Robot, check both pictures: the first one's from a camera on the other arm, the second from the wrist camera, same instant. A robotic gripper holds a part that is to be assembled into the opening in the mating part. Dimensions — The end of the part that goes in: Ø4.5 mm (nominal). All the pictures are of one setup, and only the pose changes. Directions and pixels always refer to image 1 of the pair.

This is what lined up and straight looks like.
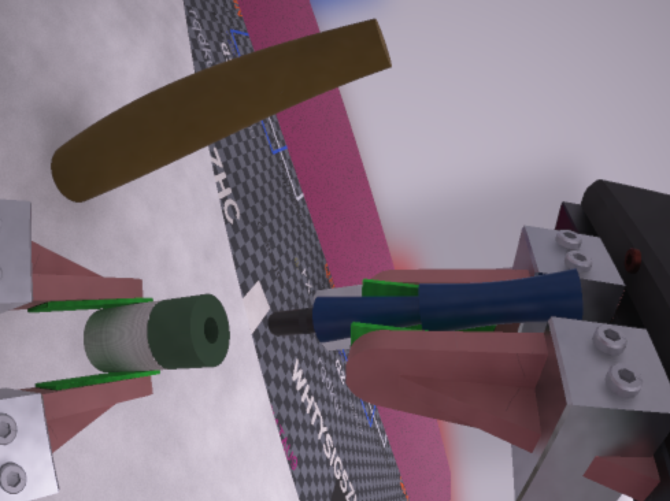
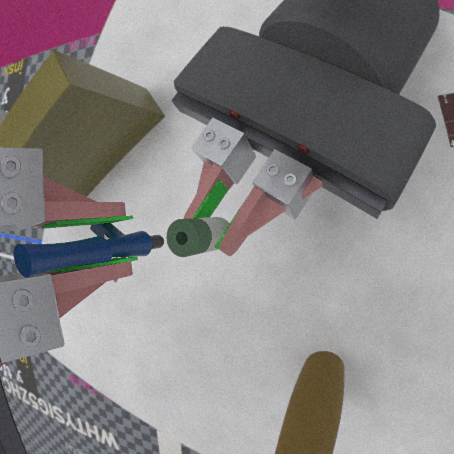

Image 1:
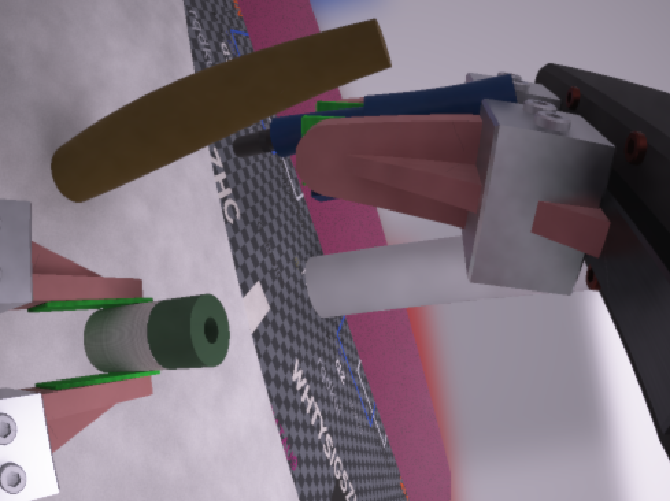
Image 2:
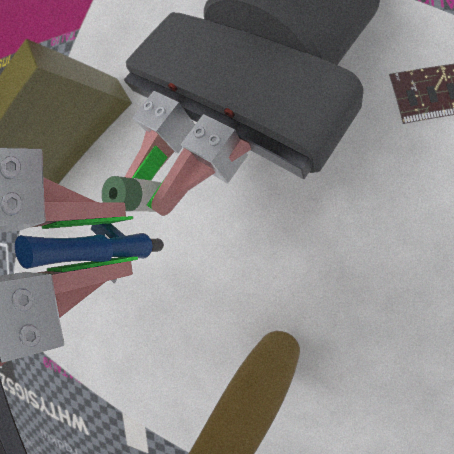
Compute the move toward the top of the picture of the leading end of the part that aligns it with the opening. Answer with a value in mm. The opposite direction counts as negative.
-34
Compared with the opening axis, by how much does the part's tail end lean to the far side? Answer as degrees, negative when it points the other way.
-2

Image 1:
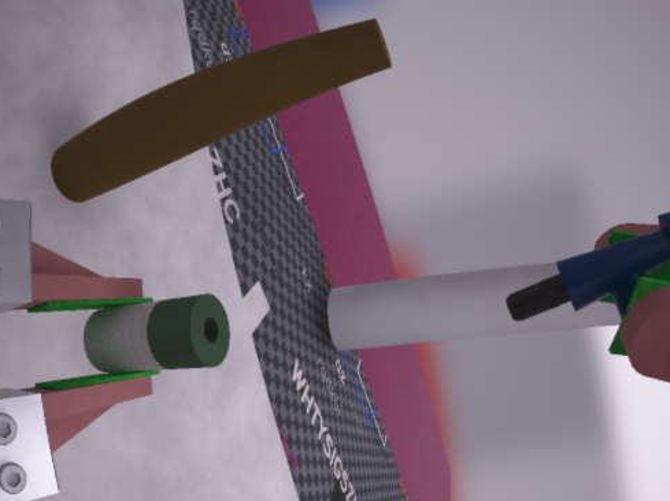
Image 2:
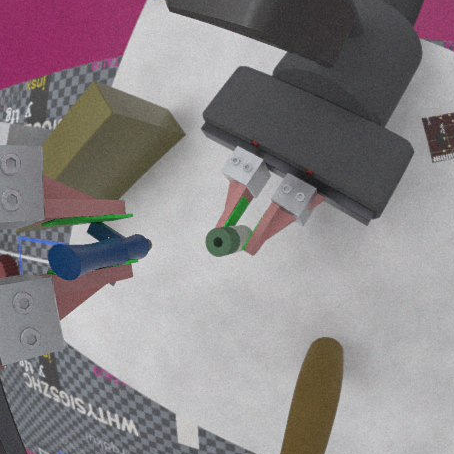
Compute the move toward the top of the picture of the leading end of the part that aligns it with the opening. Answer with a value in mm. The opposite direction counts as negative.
+1
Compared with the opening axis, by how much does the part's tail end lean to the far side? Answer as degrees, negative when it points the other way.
-12

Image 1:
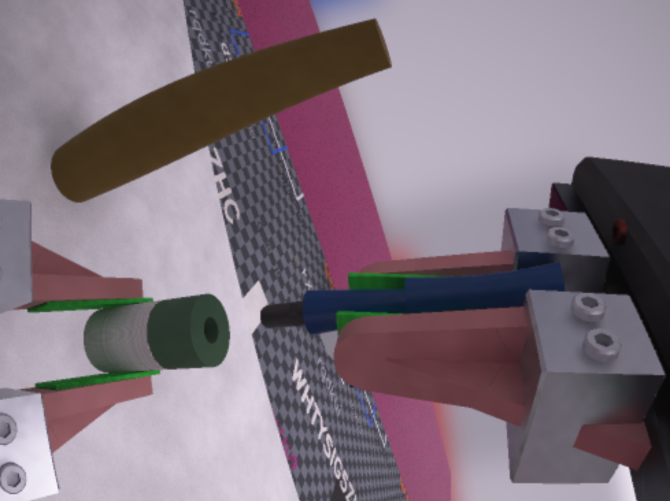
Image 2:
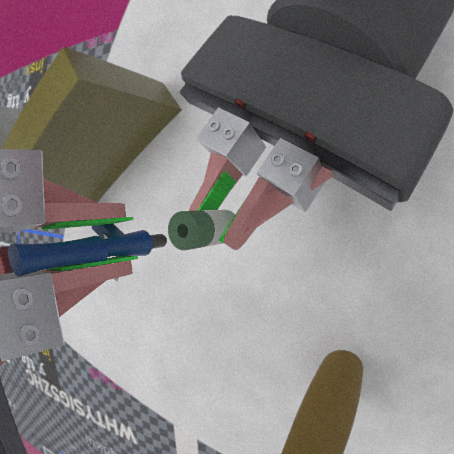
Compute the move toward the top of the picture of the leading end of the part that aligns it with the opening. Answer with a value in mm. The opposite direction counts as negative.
-1
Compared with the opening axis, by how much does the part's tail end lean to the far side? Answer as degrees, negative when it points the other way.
0
